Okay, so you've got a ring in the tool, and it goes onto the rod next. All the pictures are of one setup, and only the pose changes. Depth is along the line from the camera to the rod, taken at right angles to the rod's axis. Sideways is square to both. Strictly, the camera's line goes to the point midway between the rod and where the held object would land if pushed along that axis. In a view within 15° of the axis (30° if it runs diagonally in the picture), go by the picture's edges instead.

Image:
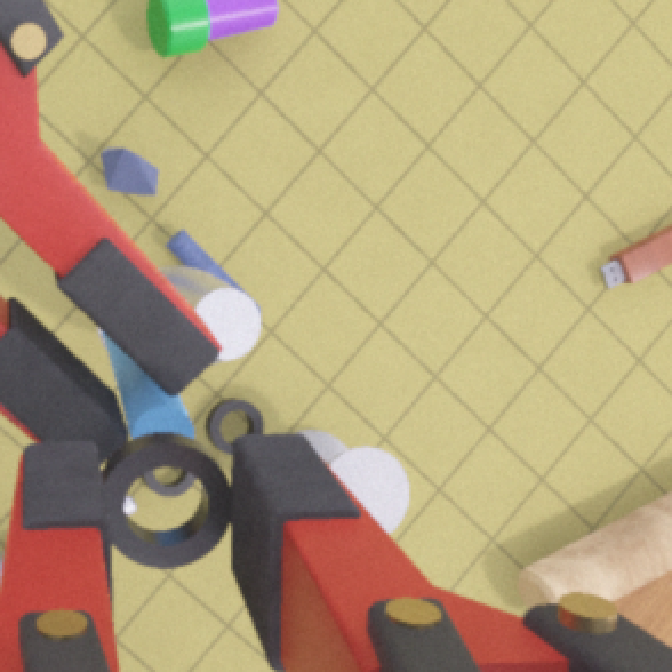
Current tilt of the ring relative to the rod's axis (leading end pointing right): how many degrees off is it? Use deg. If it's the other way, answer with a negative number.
-1.7

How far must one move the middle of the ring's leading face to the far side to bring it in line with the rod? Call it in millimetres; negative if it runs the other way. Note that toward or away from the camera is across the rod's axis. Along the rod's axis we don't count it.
-5.6

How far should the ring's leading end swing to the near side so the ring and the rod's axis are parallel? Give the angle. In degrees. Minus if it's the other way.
1.5

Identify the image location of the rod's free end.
[163, 436]

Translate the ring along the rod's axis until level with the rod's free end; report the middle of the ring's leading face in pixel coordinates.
[155, 476]

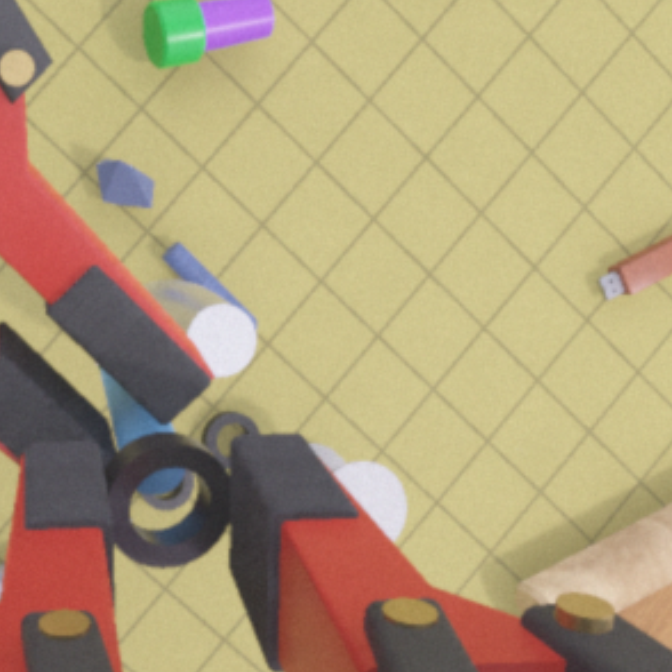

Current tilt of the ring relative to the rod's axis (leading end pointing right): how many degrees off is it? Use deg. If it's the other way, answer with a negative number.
-10.3

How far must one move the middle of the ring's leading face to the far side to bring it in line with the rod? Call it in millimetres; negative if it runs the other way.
-2.7

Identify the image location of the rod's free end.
[154, 465]

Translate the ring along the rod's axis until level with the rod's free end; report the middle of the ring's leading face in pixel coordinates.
[156, 483]

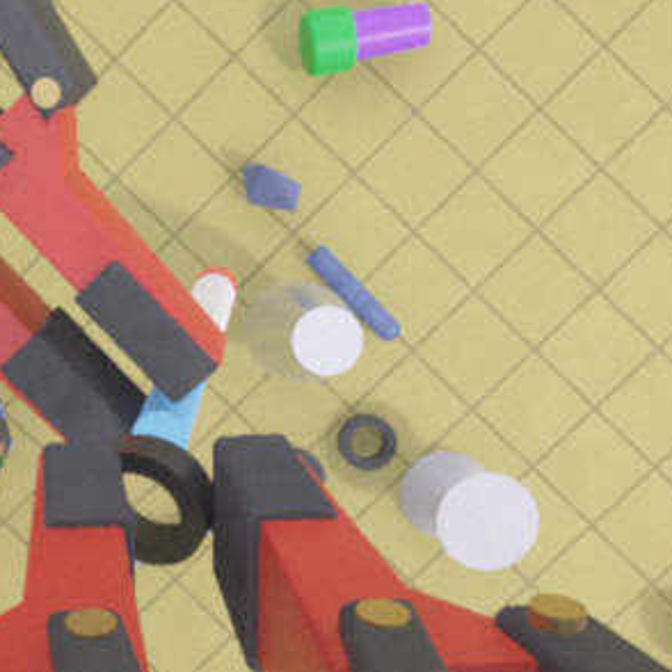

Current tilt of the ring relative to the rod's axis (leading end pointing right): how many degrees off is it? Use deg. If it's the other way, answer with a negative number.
11.9

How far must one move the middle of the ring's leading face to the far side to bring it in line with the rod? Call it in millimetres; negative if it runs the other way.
2.7

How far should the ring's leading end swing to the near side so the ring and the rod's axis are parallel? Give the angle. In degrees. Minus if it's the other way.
-16.8

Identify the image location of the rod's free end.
[160, 437]

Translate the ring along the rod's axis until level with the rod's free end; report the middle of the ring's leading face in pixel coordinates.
[177, 427]

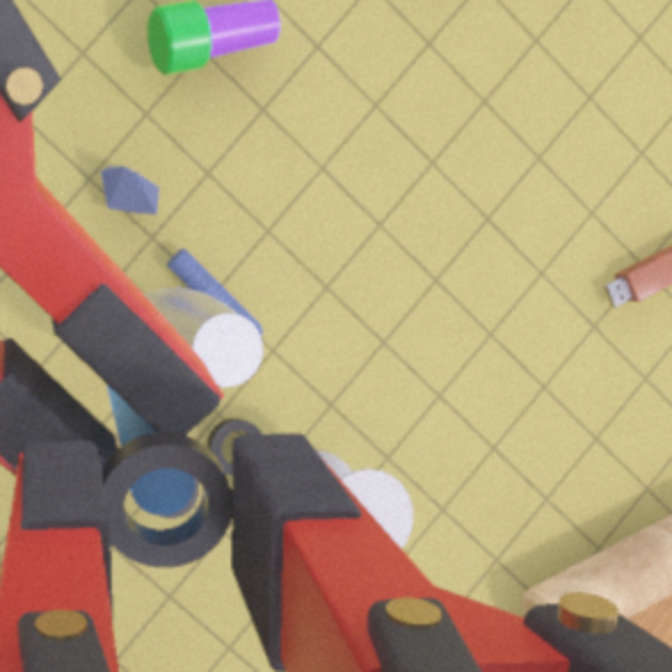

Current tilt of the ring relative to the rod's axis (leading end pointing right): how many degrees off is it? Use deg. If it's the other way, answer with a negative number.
0.2

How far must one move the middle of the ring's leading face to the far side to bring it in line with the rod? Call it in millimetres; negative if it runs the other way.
-0.3

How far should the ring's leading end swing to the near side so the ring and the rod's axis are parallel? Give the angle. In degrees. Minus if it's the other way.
-0.1

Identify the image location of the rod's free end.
[162, 486]

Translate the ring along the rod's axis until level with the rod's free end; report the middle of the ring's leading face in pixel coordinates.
[160, 489]

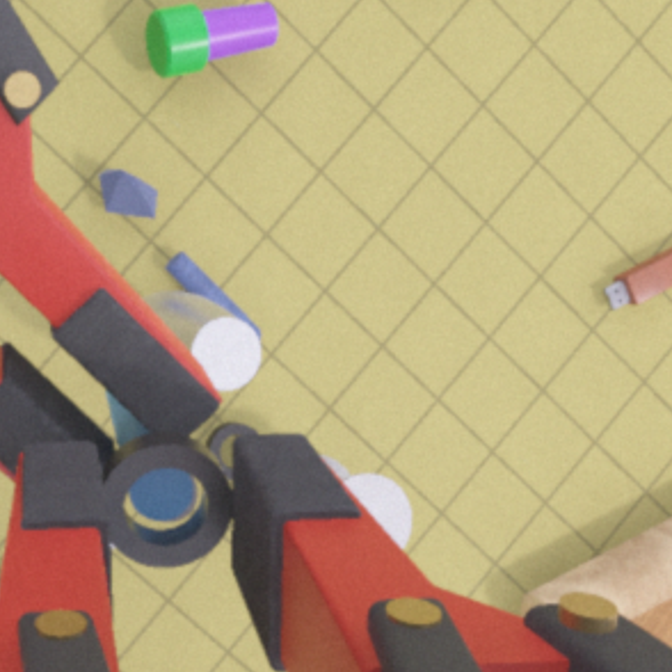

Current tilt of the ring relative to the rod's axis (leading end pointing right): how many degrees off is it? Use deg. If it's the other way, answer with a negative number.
0.0

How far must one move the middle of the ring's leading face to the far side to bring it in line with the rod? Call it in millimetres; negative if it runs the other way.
0.0

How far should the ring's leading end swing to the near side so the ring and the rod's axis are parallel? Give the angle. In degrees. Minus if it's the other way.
0.0

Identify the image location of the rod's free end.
[161, 491]

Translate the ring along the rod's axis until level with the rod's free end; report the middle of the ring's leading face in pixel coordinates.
[161, 491]

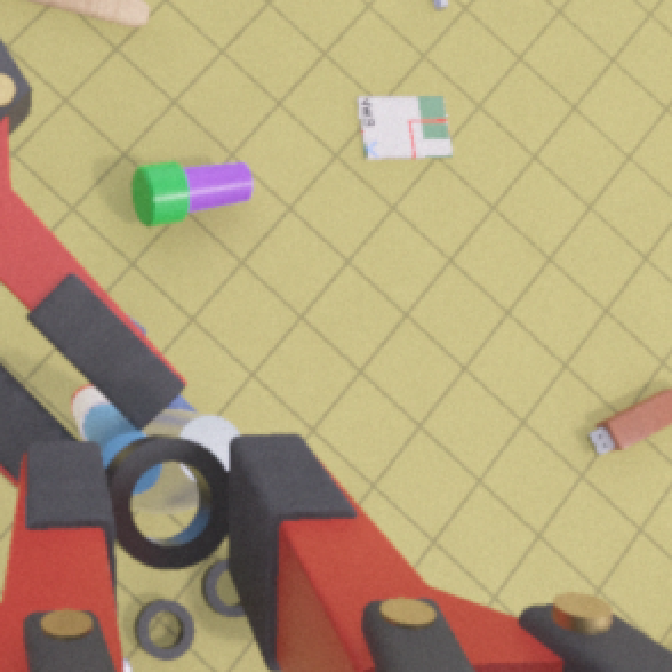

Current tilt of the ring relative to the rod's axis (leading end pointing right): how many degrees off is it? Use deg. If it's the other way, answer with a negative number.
-11.0

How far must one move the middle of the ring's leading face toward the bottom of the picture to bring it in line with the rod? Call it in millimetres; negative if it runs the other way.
-4.0

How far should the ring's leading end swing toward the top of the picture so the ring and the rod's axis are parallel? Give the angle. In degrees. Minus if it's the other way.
0.8

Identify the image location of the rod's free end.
[131, 464]

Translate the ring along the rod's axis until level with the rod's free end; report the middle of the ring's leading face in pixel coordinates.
[155, 491]

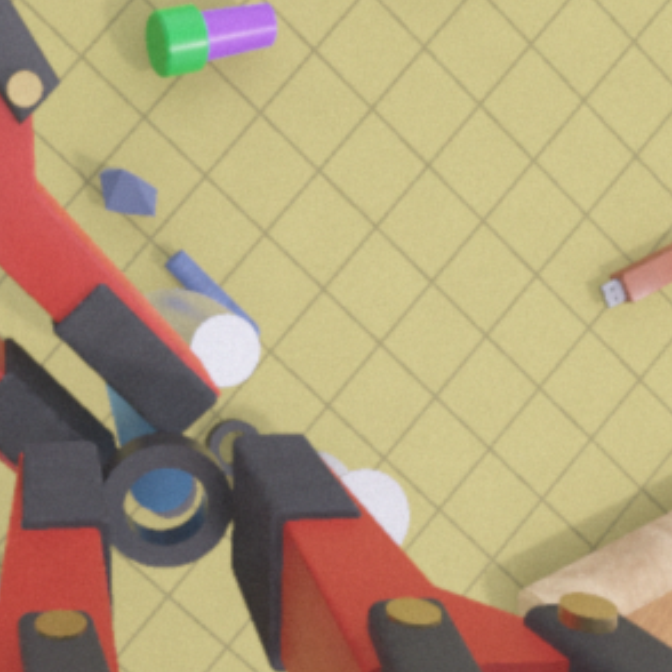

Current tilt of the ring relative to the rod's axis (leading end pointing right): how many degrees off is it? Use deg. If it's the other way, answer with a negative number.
0.0

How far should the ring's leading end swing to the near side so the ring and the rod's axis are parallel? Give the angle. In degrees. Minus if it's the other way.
0.0

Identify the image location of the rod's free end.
[160, 482]

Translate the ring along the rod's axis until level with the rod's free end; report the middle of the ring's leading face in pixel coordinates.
[158, 482]

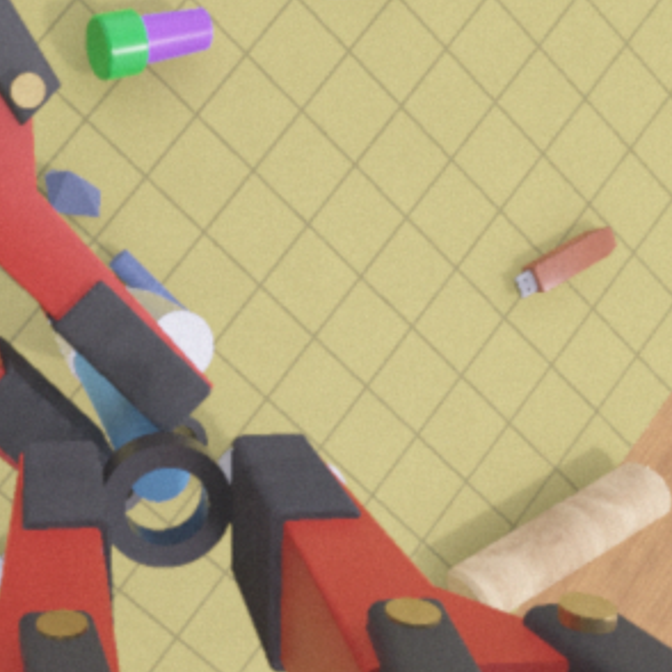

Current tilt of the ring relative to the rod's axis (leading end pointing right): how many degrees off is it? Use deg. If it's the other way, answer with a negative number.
2.5

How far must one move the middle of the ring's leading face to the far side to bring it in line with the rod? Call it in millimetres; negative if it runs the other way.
0.9

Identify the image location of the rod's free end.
[159, 473]

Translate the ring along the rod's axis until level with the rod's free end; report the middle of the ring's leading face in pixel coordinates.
[150, 472]
